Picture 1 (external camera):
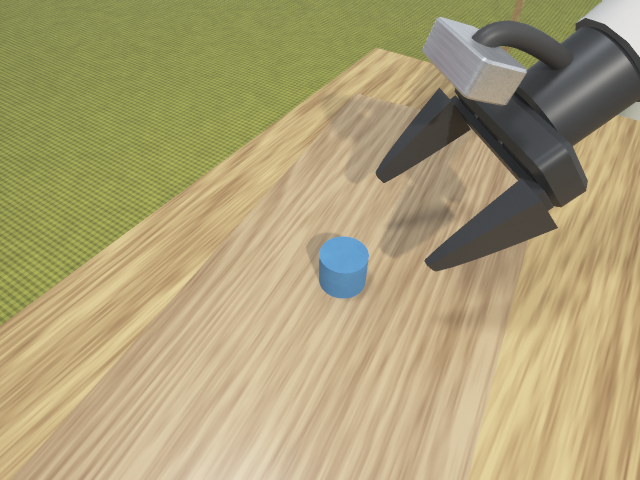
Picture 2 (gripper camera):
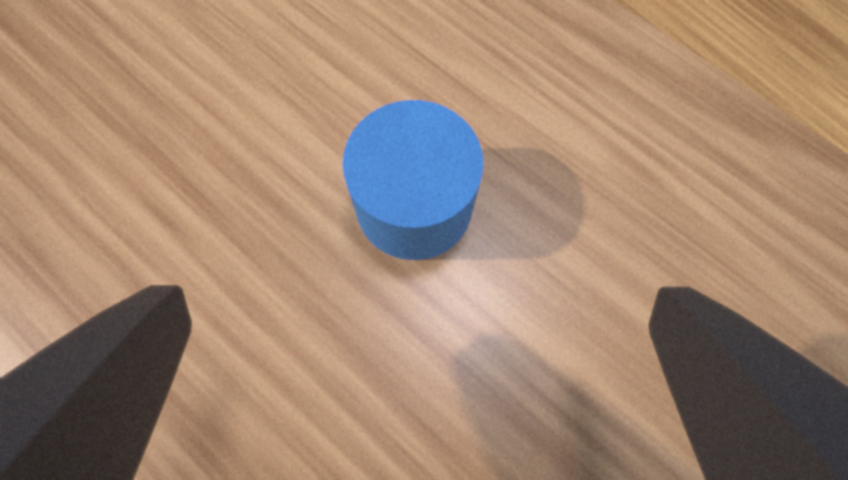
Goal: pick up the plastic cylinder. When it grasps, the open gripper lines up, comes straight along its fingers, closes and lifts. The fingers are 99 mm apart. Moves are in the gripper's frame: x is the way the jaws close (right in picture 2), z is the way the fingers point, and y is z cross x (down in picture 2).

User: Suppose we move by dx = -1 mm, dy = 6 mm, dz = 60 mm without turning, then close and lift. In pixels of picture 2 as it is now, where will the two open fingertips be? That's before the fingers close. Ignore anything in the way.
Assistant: (259, 198) and (575, 200)

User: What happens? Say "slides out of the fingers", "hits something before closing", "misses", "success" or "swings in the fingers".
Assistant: success

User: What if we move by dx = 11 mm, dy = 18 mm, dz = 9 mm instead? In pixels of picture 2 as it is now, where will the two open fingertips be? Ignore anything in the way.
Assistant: (262, 339) and (665, 340)
